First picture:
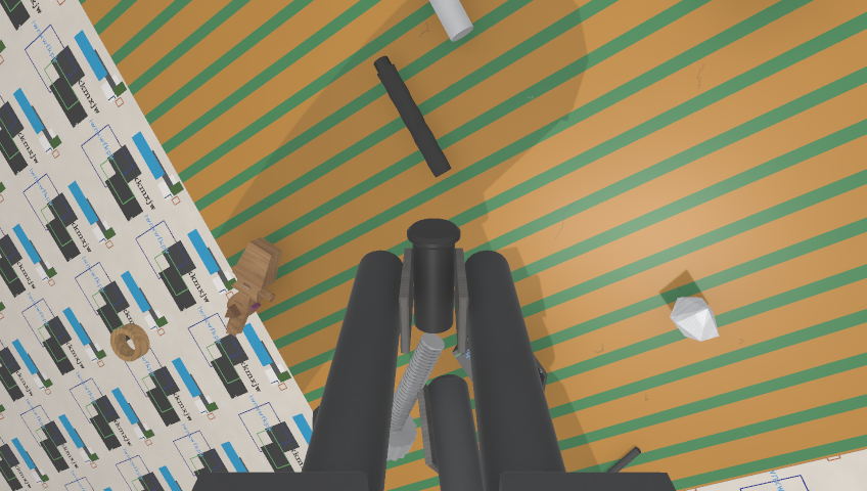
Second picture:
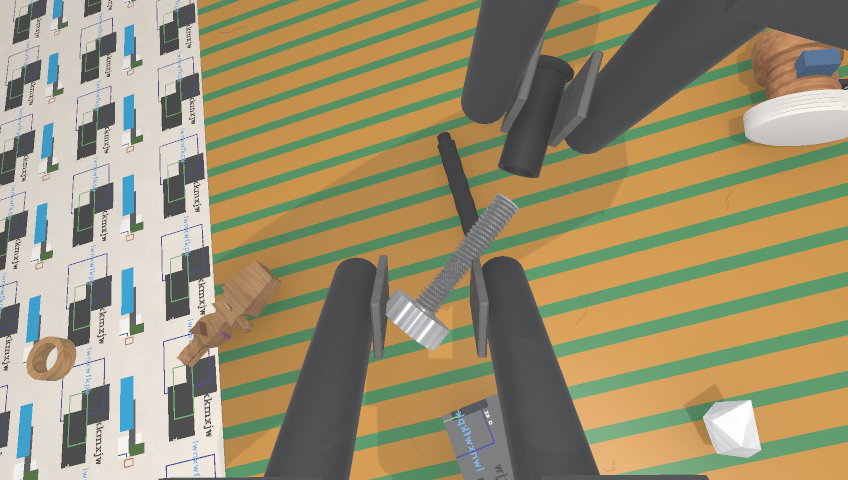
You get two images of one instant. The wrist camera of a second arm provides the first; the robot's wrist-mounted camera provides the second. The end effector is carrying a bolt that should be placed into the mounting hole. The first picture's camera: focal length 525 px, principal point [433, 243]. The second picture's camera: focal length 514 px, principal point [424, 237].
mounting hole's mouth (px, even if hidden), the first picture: [433, 321]
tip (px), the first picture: [433, 340]
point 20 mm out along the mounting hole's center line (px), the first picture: [433, 371]
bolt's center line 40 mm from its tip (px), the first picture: [391, 425]
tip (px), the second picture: [508, 201]
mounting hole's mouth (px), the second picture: [518, 171]
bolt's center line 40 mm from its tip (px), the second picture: [422, 311]
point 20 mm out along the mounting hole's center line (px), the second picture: [498, 238]
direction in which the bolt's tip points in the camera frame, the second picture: [0.62, -0.79, 0.03]
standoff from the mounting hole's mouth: 8.8 mm
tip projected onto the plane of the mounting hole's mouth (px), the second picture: [516, 172]
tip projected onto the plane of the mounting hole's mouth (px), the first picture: [433, 318]

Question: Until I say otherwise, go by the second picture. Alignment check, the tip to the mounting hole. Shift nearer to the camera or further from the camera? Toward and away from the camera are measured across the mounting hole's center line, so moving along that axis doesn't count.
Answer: nearer

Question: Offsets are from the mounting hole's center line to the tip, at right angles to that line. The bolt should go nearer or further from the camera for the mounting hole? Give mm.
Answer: Nearer, 1.6 mm.

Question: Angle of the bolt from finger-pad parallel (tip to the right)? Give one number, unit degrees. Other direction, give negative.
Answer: 39

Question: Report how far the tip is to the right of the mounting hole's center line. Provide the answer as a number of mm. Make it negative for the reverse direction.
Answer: -0.3

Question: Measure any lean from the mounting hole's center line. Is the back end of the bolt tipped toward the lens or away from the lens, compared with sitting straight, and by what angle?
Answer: Toward the lens, 3°

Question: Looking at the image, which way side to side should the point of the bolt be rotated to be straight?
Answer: Left

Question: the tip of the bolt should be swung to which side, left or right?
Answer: left

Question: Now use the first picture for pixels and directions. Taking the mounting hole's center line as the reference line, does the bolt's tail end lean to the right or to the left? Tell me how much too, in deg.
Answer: left, 22°

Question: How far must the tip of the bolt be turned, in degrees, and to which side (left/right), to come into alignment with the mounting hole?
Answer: 22 degrees, left

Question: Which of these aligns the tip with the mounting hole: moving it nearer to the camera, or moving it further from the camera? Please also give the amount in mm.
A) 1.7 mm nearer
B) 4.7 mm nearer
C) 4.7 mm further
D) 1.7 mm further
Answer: A

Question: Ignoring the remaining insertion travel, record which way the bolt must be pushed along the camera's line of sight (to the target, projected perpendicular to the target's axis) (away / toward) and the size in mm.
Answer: Toward, 1.7 mm

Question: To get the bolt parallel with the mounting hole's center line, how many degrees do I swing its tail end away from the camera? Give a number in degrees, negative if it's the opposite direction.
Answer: 0
